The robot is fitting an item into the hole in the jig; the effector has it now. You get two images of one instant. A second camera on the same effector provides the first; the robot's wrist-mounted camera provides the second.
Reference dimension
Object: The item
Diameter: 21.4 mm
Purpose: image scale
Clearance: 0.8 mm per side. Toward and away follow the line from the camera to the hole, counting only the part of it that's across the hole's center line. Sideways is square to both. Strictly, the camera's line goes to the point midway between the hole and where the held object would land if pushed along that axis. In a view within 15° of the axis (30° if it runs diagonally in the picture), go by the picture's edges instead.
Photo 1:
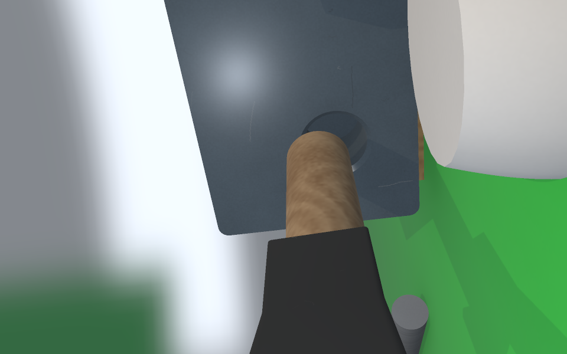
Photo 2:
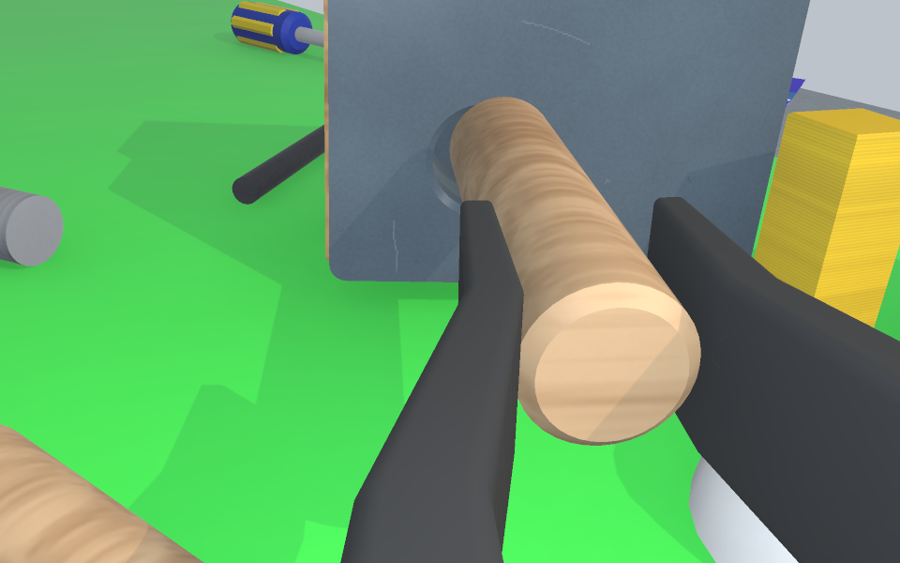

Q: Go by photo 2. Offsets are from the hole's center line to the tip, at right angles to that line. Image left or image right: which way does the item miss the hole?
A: Image right
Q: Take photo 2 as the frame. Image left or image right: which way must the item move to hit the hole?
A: Image left
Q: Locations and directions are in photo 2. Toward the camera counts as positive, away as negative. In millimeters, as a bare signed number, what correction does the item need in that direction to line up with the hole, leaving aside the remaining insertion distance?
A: -5.5
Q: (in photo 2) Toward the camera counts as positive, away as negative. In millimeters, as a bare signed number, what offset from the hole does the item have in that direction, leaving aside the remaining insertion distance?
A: 5.5
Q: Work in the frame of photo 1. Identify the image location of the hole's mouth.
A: (335, 144)
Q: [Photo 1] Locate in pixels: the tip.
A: (317, 156)
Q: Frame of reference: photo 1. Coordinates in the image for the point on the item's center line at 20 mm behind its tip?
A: (320, 186)
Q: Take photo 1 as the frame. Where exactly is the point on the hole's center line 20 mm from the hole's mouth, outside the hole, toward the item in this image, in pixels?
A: (340, 170)
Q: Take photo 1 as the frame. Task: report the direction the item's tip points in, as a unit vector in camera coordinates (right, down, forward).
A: [0.00, -0.49, 0.87]
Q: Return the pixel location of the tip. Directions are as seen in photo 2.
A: (500, 146)
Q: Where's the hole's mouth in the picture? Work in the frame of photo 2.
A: (484, 162)
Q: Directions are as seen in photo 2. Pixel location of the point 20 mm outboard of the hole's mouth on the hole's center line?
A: (497, 192)
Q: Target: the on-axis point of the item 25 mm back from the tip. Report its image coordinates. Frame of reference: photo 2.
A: (519, 185)
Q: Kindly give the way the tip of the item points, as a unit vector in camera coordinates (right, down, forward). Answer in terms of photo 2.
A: [-0.08, -0.43, 0.90]
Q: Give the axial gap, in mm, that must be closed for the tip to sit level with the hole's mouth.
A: 10.7 mm
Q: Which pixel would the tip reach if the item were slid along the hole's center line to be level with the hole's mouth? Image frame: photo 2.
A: (493, 132)
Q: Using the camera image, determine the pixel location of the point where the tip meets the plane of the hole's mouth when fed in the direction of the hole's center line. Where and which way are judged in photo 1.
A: (316, 143)
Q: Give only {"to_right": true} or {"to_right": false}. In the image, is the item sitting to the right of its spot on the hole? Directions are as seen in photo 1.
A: {"to_right": false}
